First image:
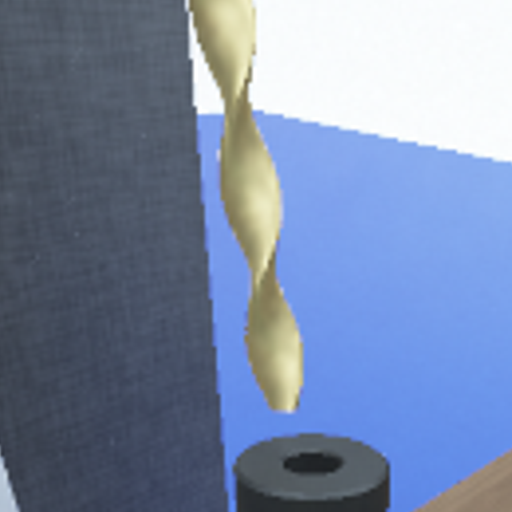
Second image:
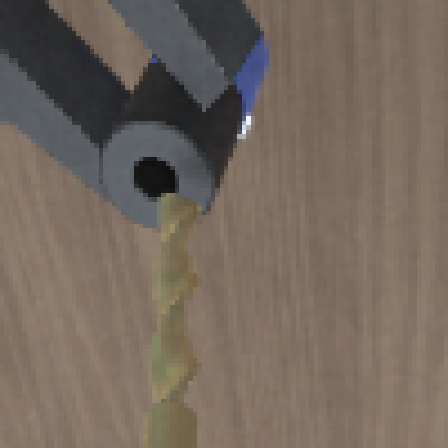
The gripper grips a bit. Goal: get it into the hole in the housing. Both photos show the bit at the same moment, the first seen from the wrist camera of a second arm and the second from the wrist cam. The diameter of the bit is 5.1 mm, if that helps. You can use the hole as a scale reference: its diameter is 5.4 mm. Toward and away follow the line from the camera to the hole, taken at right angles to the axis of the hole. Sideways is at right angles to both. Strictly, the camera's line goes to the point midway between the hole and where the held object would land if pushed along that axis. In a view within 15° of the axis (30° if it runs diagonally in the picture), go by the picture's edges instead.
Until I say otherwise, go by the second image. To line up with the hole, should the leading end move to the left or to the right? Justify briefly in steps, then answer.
Leading end at x=180, y=203, hole at x=155, y=180
Gap along the axis ≈ 3.9 mm
Pushed straight in, it lands at x=188, y=185
Its miss has a component of 32.1 px to the right
Scale that way ≈ 8.67 px/mm
Offset = 32.1 / 8.67 = 3.7 mm
Final answer: left
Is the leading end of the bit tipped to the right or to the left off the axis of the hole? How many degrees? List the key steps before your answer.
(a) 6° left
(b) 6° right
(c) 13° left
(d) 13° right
Leading end at x=180, y=203
30 mm back along its center line: x=173, y=386
If it were straight, that would be at x=104, y=372
The difference has a component of 67.5 px to the right
At about 10.21 px/mm, that's 67.5 / 10.21 = 6.6 mm
Its back end leans asin(6.6 / 30) = 13° that way, so its leading end points to the left
Final answer: c
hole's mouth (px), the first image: x=312, y=461
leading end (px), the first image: x=283, y=408
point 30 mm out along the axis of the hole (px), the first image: x=303, y=80
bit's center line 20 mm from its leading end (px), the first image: x=246, y=165
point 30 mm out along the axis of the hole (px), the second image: x=77, y=340
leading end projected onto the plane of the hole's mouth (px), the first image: x=285, y=448
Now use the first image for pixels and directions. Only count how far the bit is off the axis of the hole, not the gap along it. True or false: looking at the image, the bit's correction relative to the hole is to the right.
True
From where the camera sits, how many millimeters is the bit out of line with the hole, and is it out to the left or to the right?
2.5 mm, to the left
